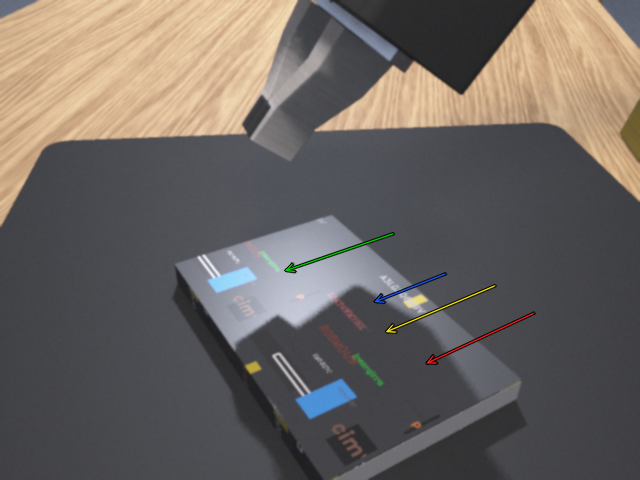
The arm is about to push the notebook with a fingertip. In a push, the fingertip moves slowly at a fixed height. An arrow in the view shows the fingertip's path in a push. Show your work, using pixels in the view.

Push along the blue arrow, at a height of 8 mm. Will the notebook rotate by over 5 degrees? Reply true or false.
Center of mass: [329, 325]
Path: [445, 273] to [375, 301]
Looking along the push, its line passes 2 mm right of the center of mass.
That leaves almost no lever to turn it.
Answer: false
